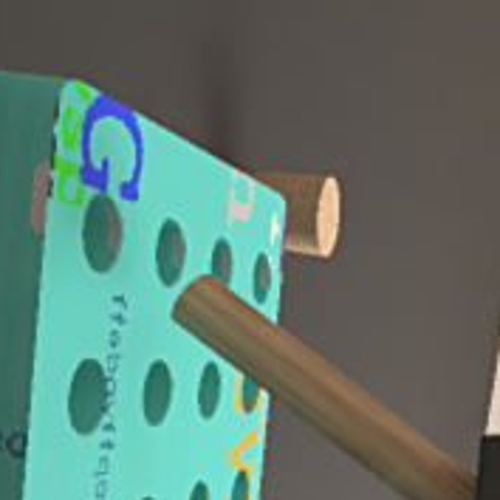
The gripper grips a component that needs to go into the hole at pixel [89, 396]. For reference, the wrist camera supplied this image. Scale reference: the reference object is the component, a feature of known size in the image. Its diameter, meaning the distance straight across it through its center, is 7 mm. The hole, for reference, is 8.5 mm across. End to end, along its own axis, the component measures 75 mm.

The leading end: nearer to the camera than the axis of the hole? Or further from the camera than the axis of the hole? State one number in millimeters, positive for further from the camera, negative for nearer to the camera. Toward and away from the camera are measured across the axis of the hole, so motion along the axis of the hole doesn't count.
8

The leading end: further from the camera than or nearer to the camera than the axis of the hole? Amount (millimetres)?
Further, 8 mm

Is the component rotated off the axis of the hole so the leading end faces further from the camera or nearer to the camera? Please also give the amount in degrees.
Further, 3°

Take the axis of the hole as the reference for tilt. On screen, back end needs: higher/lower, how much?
Higher, 30°

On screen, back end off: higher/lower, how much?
Lower, 30°

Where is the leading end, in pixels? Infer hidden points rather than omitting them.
[192, 298]

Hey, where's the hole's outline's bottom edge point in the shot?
[85, 434]

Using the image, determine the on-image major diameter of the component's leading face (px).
60 px

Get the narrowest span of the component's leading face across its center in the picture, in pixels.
25 px

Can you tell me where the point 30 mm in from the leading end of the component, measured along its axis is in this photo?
[397, 454]

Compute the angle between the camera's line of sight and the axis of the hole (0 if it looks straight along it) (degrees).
64°

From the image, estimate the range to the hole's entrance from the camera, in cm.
12.1 cm

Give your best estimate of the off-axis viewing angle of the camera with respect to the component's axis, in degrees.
67°

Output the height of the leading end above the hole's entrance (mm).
7 mm

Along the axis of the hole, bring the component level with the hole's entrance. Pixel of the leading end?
[134, 290]

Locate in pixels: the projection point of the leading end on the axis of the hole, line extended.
[152, 404]

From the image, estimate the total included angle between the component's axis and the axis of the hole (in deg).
30°
